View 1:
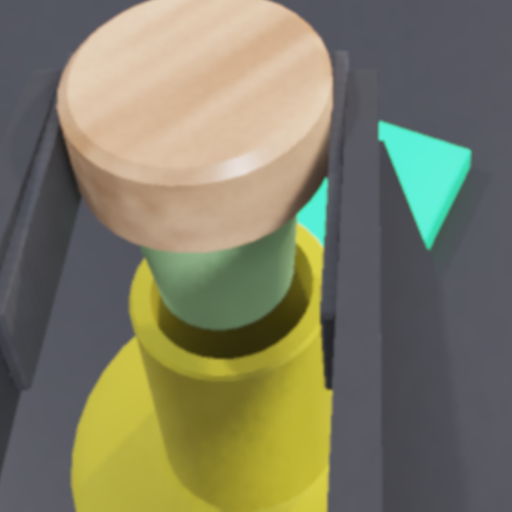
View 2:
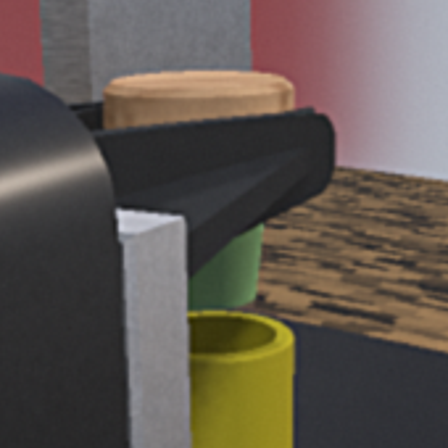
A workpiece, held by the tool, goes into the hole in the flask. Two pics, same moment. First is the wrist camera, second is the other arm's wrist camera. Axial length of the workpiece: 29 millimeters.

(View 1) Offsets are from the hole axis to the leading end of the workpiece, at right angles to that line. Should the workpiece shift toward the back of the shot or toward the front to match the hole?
Toward the back

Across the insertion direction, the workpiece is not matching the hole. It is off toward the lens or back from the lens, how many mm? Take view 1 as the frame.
Toward the lens, 2.2 mm.

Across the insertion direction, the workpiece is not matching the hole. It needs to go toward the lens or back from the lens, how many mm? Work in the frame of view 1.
Back from the lens, 2.2 mm.
